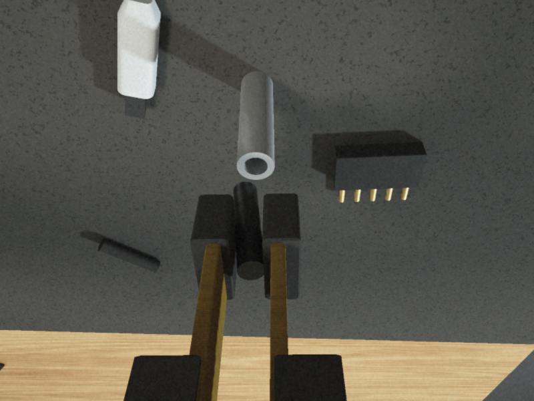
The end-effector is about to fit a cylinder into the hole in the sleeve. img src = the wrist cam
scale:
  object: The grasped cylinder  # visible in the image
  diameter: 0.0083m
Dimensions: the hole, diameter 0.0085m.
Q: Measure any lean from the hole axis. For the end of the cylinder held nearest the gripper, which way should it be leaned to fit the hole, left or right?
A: left
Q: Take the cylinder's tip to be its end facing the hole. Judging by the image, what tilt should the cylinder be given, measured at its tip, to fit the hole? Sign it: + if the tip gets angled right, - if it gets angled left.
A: 4.3°
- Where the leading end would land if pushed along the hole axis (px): (245, 174)
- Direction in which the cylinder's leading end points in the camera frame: [-0.08, -0.65, 0.76]
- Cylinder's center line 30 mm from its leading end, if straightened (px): (242, 263)
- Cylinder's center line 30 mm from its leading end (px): (250, 254)
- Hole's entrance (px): (255, 166)
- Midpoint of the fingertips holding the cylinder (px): (250, 224)
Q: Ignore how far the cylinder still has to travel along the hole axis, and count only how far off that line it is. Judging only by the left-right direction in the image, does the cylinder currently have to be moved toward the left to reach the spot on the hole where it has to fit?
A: No
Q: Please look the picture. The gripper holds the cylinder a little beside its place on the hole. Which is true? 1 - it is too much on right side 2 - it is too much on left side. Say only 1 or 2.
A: 2
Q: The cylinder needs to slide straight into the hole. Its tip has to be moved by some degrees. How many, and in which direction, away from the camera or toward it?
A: 7.7 degrees, toward the camera.
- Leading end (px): (245, 191)
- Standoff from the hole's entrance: 8.0 mm
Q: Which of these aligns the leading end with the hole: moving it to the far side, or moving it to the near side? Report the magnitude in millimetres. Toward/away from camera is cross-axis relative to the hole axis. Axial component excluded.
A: Near side, 4.2 mm
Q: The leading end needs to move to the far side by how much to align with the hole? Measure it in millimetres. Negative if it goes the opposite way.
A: -4.2
